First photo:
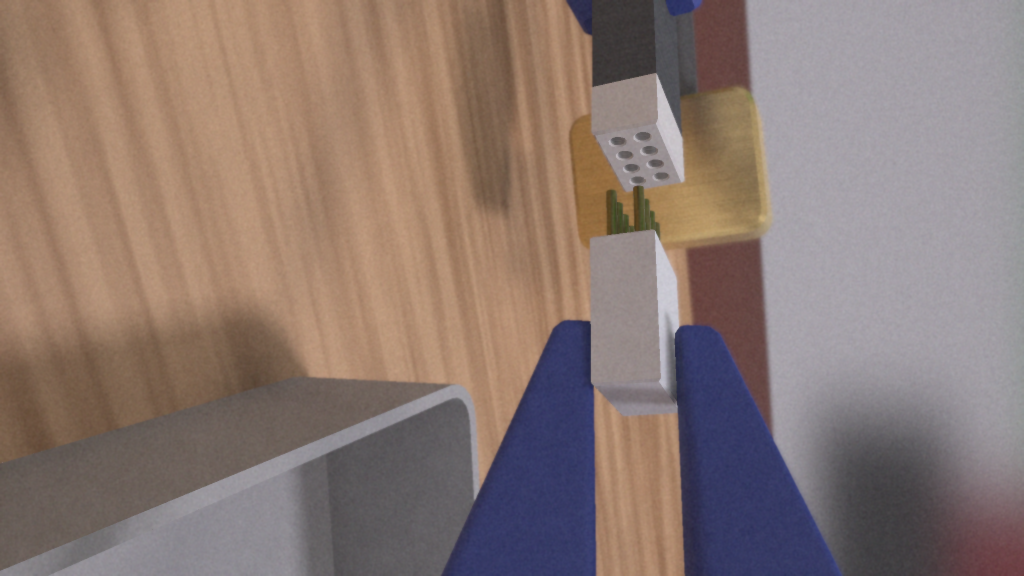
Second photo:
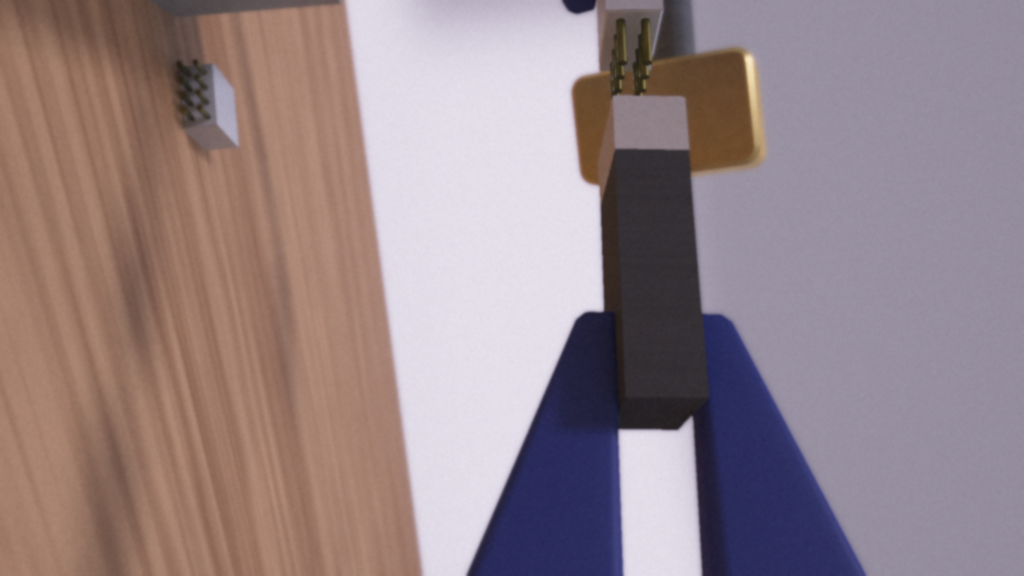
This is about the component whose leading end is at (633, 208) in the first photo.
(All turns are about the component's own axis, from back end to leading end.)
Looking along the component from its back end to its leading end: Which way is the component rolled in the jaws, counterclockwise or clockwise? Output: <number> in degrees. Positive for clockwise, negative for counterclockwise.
-23
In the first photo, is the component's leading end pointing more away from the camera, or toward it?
Away
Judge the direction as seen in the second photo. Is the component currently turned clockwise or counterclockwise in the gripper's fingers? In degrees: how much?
Clockwise, 23 degrees
